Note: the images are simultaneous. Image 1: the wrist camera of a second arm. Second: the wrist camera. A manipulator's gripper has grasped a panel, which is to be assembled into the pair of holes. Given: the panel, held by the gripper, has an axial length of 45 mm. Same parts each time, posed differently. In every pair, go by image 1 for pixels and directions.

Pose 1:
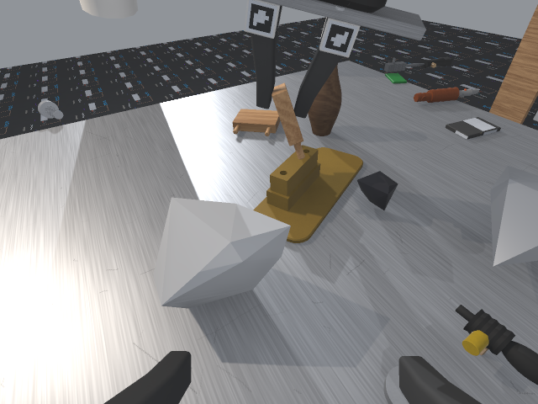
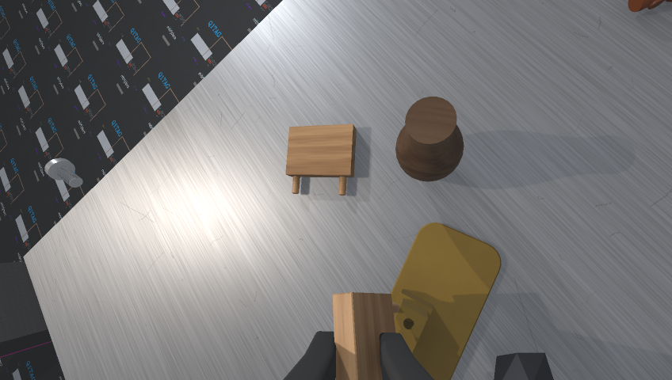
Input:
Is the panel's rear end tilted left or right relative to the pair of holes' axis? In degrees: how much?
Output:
left, 20°

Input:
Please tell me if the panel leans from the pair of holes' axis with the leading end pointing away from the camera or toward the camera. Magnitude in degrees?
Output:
toward, 13°

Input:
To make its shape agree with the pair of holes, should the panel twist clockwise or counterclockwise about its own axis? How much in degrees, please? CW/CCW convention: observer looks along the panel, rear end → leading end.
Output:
clockwise, 35°

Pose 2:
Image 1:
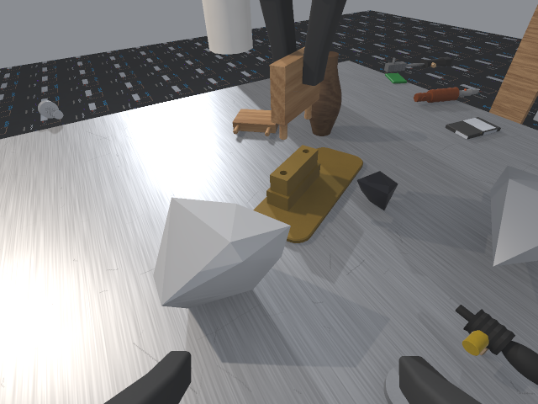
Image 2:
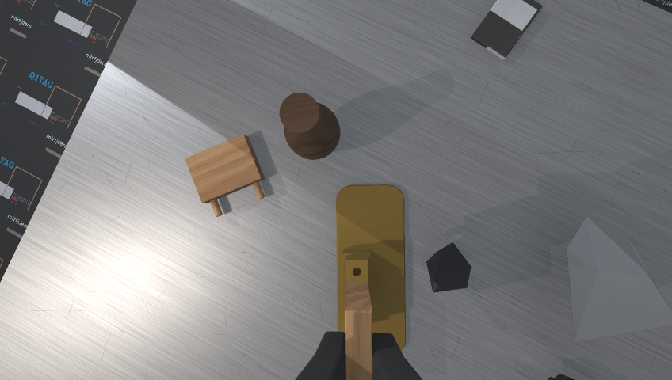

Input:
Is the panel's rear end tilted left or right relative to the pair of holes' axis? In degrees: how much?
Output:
0°

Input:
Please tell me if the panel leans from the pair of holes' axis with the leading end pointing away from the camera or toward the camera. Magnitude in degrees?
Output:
0°

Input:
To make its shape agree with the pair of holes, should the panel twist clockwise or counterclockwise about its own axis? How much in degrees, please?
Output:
0°

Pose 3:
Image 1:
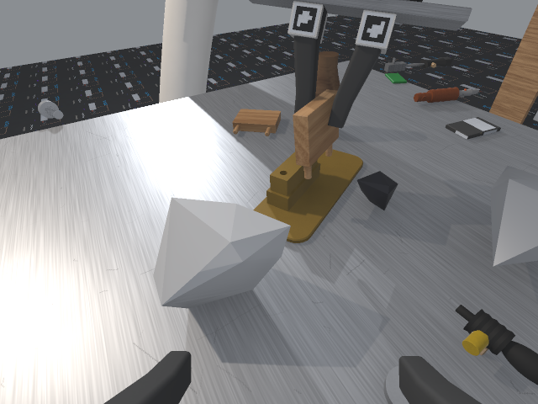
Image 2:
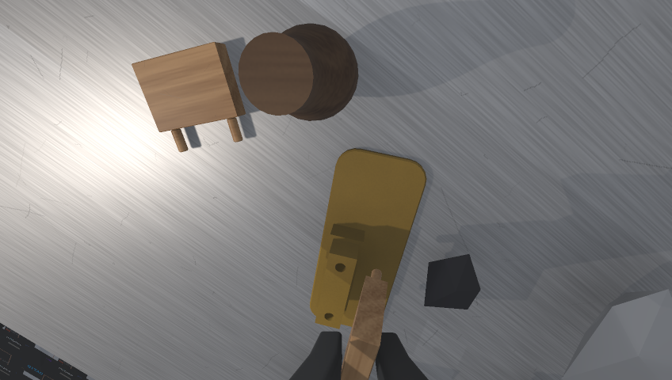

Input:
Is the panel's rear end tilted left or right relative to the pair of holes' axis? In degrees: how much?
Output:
left, 5°

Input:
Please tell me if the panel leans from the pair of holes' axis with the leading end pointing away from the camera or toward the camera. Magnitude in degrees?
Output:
toward, 3°

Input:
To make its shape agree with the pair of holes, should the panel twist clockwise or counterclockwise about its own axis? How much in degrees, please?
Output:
0°

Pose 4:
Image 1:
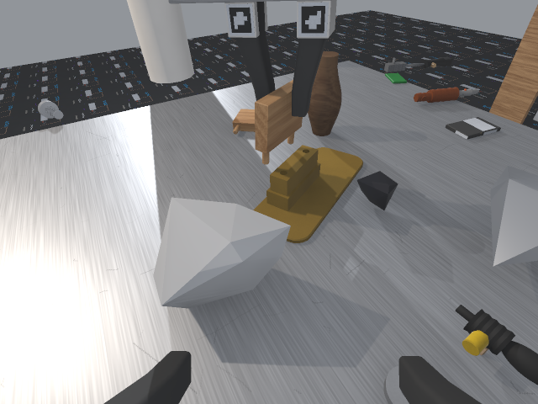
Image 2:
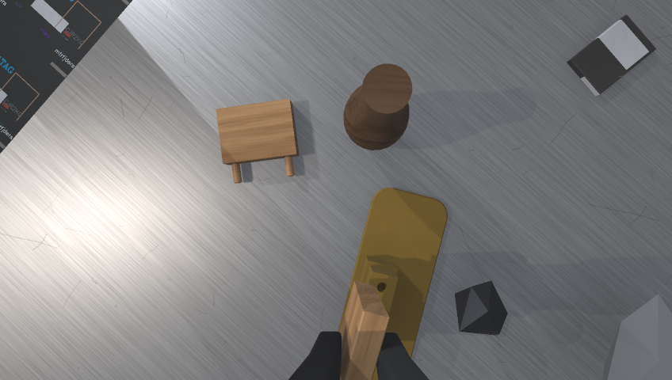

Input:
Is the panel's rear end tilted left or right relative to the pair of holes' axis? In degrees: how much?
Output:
right, 4°

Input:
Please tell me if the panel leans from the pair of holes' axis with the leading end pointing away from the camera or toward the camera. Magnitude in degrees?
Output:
away, 2°

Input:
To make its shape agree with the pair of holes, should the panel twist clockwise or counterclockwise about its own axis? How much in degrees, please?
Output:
counterclockwise, 1°

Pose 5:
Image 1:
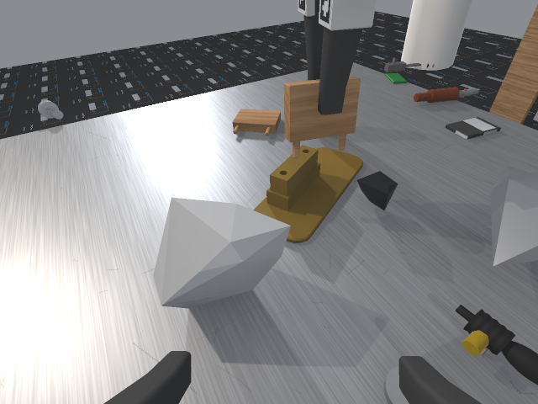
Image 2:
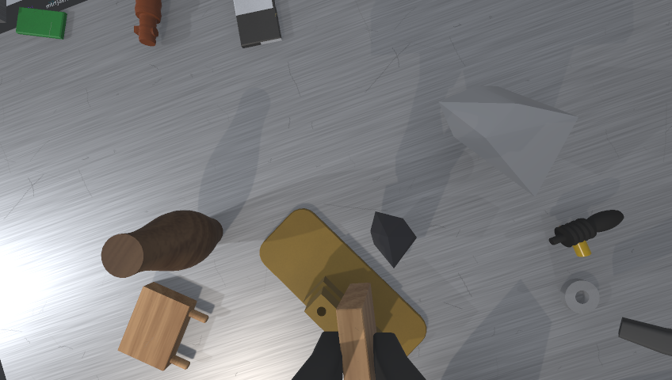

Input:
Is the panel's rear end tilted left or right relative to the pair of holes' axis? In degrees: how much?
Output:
left, 1°

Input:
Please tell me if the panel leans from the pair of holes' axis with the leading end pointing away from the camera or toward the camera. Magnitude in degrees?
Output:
toward, 9°

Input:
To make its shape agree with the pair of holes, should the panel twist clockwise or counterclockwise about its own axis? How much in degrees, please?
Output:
counterclockwise, 39°

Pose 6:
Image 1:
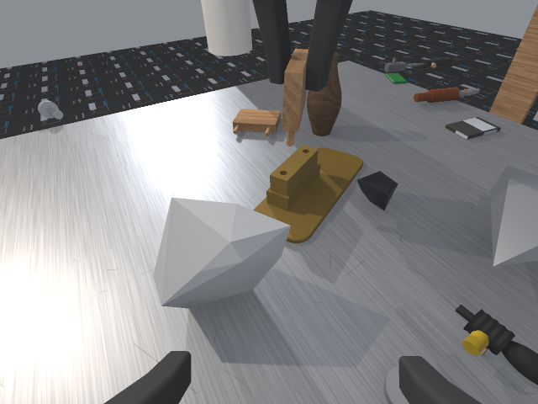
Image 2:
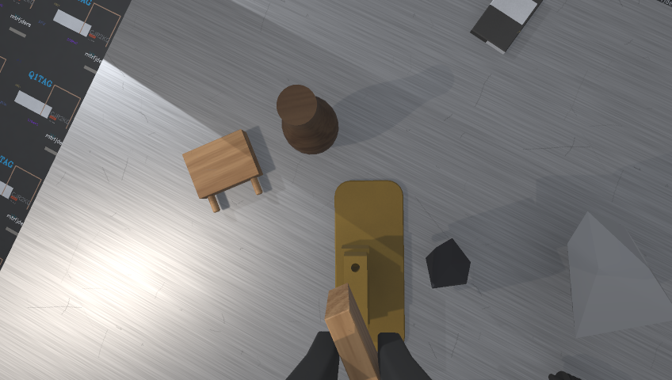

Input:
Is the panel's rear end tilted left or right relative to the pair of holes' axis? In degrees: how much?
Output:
right, 3°

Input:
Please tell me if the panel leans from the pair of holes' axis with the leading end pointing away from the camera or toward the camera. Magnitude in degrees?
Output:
0°

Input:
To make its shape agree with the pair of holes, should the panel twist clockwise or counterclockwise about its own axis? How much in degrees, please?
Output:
clockwise, 23°
